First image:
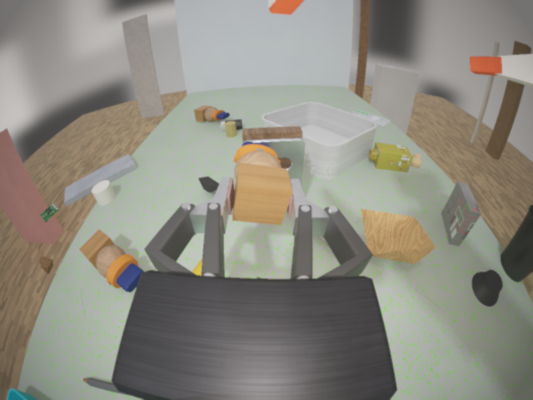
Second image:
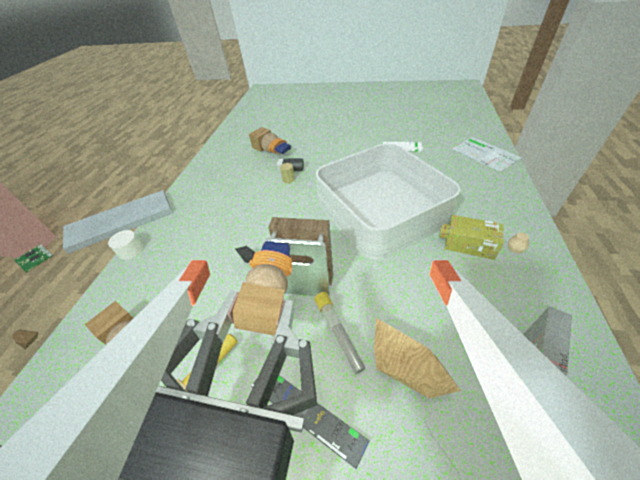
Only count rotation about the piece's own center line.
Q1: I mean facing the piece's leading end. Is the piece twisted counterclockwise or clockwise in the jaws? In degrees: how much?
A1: Counterclockwise, 10°
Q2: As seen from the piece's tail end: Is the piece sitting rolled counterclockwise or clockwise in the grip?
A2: Clockwise
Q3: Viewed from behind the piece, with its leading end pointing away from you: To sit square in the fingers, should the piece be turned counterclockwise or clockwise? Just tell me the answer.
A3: Counterclockwise
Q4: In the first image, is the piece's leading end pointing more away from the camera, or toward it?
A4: Away
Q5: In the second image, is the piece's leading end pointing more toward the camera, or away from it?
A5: Away
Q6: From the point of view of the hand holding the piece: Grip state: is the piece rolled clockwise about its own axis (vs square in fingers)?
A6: Yes
